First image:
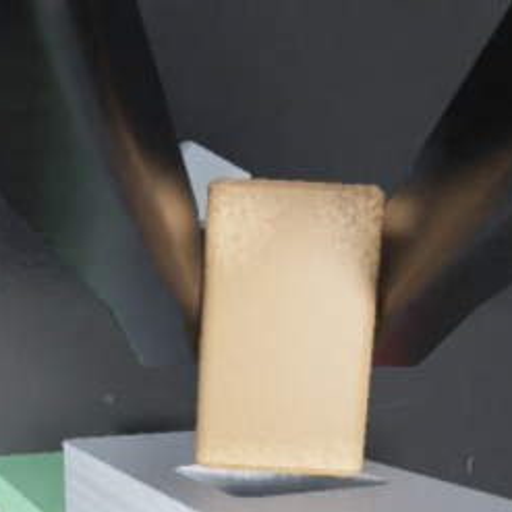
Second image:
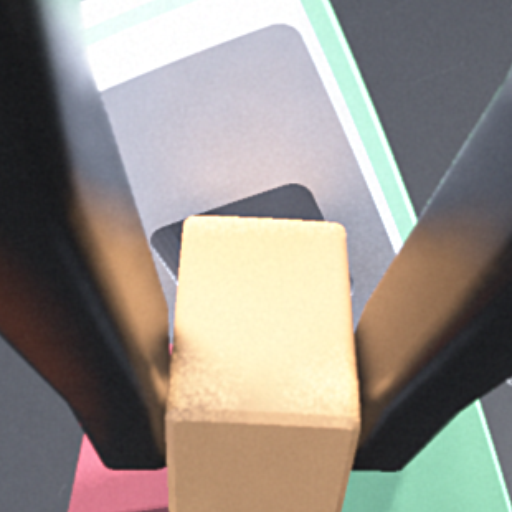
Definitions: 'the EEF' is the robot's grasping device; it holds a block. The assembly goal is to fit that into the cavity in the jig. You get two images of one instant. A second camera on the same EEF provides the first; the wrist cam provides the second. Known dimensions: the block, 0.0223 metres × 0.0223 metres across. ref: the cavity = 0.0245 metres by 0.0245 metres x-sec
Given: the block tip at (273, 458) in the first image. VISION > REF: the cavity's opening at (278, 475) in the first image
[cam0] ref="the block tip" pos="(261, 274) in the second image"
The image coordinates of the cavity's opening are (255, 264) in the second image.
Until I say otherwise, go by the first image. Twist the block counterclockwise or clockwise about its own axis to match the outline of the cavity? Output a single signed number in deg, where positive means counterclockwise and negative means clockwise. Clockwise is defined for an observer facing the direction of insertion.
25
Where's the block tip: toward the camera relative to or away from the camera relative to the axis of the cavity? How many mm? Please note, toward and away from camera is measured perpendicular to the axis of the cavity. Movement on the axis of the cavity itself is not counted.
toward, 1 mm
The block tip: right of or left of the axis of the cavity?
left
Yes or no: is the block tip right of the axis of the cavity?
no
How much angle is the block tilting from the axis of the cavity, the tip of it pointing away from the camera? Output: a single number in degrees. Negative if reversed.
0
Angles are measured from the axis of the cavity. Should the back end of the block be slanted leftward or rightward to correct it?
It should be slanted leftward.
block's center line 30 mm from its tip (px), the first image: (287, 243)
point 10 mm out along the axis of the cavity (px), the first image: (279, 406)
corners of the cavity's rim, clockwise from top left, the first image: (168, 467), (308, 456), (398, 483), (239, 499)
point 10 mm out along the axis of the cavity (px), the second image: (258, 311)
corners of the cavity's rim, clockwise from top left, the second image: (142, 234), (304, 178), (360, 296), (213, 340)
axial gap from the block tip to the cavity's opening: 3 mm
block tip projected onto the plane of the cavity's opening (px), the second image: (260, 262)
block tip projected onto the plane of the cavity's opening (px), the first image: (273, 475)
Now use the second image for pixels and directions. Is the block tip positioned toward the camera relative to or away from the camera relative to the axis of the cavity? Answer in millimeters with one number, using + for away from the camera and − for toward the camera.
0
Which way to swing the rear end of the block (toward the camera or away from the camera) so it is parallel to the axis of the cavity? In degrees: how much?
away, 1 degree
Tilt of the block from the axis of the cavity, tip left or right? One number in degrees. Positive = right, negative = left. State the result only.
3
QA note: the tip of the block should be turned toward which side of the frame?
Left
